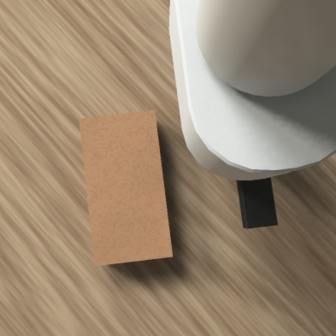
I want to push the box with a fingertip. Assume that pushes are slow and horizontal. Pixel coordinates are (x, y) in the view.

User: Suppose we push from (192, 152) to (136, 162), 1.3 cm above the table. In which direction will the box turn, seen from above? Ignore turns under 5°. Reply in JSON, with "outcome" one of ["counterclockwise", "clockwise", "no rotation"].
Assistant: {"outcome": "counterclockwise"}
